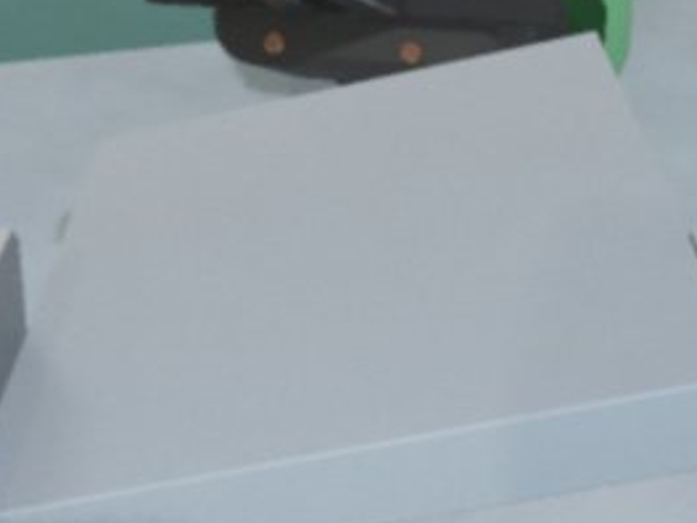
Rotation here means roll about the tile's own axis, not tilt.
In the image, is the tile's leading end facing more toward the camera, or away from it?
away
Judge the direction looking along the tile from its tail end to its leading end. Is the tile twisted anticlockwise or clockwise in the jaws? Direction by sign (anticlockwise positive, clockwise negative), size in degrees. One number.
13
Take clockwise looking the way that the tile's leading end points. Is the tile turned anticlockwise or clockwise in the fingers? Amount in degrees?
13° anticlockwise
